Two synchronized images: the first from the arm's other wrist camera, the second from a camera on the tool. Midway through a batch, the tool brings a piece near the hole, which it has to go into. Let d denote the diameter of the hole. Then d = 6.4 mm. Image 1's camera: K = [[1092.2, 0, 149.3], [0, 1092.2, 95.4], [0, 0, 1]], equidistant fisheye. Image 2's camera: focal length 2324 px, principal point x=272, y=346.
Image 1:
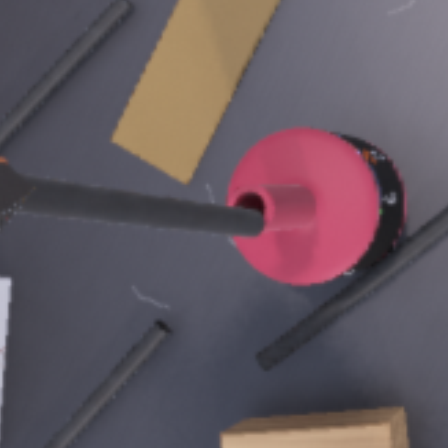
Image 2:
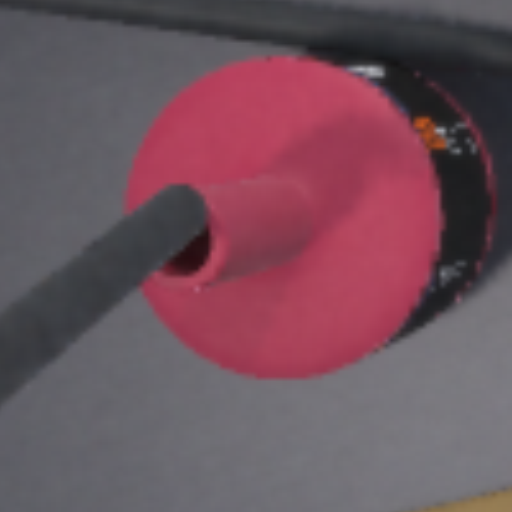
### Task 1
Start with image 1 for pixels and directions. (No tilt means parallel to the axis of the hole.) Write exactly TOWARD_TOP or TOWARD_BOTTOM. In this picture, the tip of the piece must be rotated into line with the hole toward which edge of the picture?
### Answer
TOWARD_TOP
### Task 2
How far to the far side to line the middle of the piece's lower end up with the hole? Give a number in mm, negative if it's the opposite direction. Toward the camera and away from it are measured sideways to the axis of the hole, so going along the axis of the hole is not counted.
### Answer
+1.2
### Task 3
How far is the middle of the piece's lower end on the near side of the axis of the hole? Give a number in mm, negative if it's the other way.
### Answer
+1.2
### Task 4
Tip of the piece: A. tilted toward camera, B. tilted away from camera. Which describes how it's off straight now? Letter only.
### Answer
A
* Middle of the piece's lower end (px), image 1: x=251, y=223
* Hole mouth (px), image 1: x=249, y=208
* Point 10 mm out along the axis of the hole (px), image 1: x=231, y=209
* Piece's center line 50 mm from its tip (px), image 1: x=99, y=204
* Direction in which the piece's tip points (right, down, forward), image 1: [0.52, 0.16, 0.84]
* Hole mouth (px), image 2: x=178, y=242
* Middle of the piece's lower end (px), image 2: x=179, y=211
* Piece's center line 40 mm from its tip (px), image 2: x=39, y=326
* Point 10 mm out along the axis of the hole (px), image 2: x=143, y=250
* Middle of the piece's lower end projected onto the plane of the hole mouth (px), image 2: x=189, y=210
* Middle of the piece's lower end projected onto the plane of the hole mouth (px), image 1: x=256, y=223
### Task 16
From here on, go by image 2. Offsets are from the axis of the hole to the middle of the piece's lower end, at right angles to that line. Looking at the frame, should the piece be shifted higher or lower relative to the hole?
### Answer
Lower
